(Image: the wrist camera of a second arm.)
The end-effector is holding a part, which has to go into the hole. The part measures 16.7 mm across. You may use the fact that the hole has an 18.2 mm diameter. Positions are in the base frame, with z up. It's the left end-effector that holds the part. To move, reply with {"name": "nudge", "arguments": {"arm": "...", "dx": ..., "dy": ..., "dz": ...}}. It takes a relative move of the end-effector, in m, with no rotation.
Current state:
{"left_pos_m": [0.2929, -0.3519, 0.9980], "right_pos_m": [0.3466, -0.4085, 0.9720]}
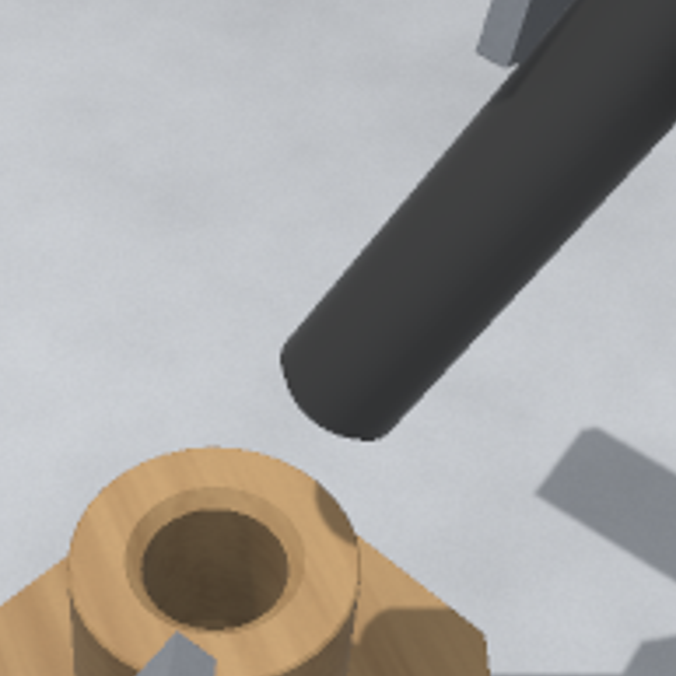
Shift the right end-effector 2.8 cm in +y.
{"name": "nudge", "arguments": {"arm": "right", "dx": 0.0000, "dy": 0.0280, "dz": 0.0000}}

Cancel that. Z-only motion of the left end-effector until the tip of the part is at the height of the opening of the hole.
{"name": "nudge", "arguments": {"arm": "left", "dx": 0.0000, "dy": 0.0000, "dz": -0.0167}}
